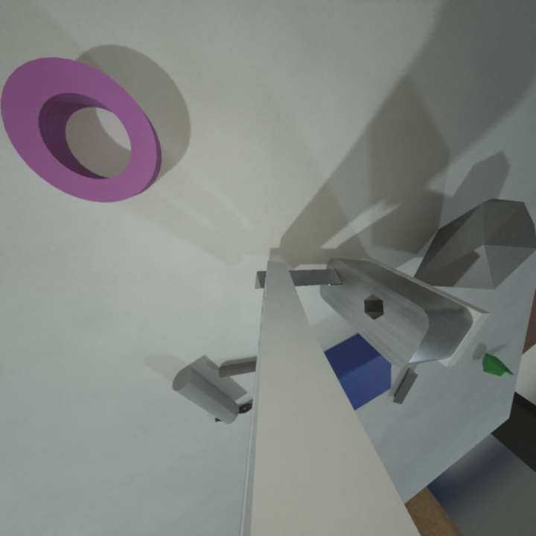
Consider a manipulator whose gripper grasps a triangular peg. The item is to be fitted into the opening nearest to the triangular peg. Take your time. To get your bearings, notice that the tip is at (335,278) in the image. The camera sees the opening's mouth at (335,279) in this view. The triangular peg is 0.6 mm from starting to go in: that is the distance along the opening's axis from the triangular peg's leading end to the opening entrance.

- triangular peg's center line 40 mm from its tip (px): (273,282)
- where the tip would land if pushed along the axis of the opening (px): (336,279)
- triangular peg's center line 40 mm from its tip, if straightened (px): (274,275)
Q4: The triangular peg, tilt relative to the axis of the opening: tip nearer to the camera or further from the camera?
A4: nearer
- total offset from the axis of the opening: 1.1 mm
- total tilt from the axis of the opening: 5°
